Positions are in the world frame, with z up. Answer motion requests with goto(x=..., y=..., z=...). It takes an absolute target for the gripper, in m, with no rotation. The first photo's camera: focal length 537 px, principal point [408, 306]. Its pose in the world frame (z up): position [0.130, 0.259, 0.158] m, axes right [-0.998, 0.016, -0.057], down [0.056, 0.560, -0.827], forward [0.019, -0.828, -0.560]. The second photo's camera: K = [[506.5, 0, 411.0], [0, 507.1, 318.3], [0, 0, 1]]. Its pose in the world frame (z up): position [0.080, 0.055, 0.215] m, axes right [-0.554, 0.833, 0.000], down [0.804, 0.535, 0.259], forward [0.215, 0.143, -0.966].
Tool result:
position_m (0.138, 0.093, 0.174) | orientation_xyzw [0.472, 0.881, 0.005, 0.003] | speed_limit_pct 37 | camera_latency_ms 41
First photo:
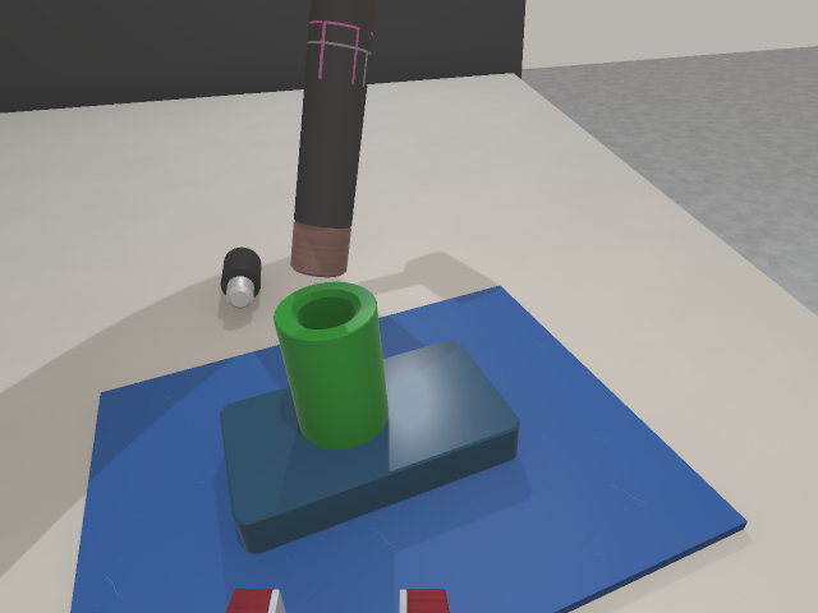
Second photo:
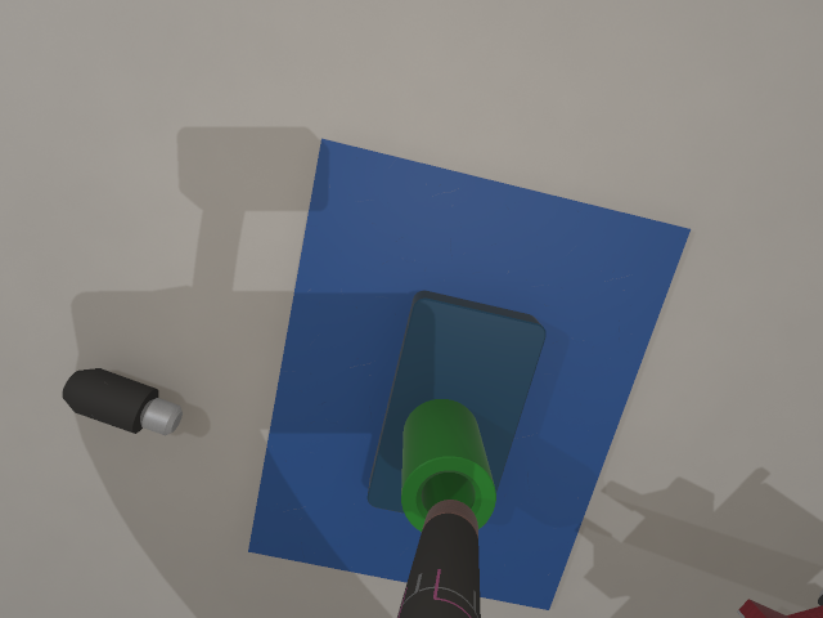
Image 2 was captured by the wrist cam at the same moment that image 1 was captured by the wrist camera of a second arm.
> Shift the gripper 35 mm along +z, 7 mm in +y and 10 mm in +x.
goto(x=0.148, y=0.100, z=0.209)
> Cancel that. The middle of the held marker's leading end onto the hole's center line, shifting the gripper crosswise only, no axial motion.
goto(x=0.138, y=0.093, z=0.174)
